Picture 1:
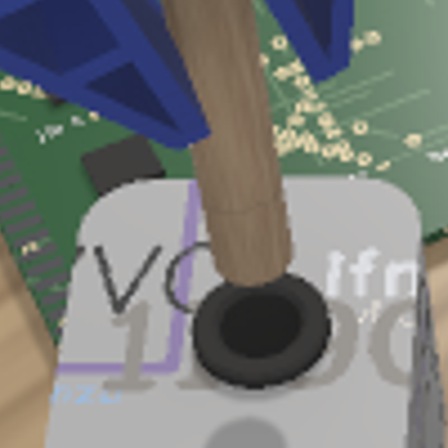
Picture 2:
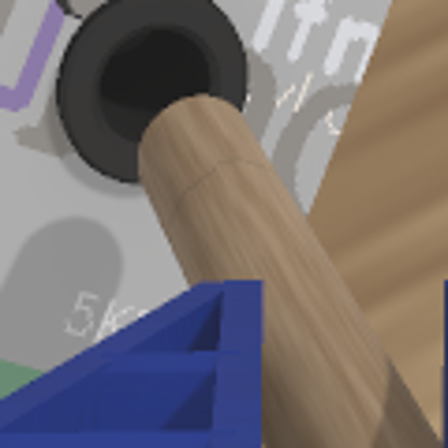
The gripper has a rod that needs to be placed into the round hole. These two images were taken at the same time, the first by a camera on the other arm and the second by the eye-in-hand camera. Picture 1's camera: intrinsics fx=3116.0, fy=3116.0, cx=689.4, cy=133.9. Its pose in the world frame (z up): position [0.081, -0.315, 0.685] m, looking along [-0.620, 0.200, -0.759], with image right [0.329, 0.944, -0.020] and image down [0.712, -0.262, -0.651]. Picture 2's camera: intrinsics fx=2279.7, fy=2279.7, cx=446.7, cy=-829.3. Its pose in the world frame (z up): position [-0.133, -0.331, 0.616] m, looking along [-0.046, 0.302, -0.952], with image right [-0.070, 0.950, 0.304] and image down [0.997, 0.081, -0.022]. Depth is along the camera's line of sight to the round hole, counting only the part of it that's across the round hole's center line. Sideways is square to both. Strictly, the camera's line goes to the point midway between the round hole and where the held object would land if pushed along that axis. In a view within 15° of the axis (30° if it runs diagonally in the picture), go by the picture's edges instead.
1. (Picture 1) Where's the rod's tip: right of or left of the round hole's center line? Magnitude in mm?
right, 1 mm

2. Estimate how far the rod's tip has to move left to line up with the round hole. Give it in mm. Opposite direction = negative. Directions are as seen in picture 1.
+1

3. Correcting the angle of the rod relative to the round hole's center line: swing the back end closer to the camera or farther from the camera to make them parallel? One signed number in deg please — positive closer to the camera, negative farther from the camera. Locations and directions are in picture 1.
0
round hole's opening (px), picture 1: (259, 321)
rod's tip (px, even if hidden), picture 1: (253, 256)
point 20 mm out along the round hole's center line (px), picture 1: (228, 168)
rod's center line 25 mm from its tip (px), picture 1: (216, 52)
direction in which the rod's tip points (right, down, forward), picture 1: [0.01, 0.65, 0.76]
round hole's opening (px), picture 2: (156, 90)
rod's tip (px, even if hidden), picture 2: (193, 152)
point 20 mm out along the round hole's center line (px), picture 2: (226, 228)
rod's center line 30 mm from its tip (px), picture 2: (335, 417)
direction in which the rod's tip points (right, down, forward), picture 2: [-0.32, 0.01, 0.95]
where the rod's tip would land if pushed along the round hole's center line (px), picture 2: (164, 95)
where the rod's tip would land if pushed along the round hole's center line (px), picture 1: (266, 322)

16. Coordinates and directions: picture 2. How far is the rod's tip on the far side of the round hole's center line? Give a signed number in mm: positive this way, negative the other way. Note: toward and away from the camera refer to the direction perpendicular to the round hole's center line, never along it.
+1

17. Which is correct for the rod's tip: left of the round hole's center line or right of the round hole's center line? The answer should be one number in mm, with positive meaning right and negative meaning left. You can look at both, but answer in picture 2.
0
